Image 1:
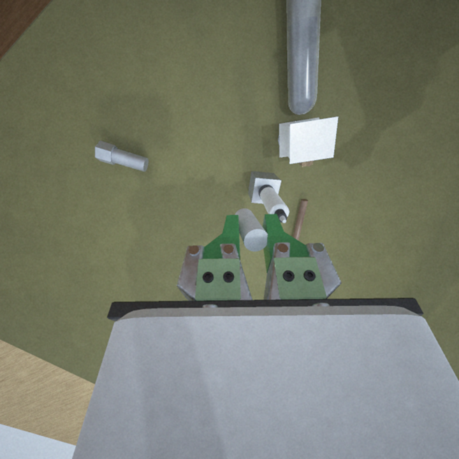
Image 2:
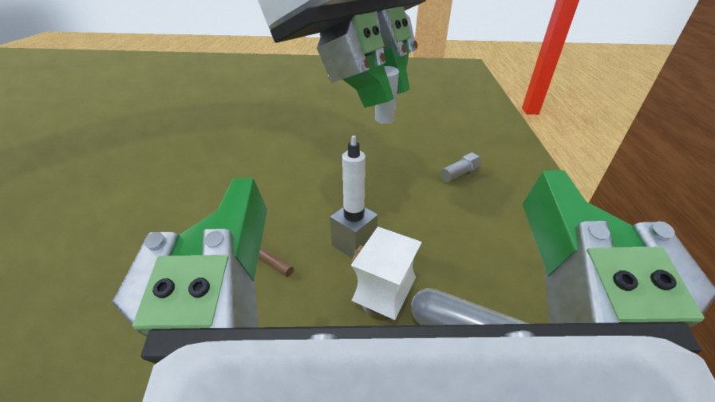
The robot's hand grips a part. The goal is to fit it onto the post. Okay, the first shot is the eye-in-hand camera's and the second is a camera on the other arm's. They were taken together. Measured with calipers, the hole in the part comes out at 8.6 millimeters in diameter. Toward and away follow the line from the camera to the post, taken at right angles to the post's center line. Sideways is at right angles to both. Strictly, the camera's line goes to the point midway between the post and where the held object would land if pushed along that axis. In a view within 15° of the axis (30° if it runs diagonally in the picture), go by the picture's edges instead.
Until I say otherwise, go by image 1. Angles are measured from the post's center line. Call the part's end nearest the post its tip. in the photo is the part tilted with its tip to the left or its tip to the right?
left
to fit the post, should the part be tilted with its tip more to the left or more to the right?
right
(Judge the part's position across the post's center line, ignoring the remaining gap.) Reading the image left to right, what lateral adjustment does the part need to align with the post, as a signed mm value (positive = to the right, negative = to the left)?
+22.2 mm
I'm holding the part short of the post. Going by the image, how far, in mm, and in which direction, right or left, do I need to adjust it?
22.2 mm, right
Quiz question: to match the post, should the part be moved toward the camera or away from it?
Away from it
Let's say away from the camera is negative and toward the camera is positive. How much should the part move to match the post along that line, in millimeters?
-15.0 mm
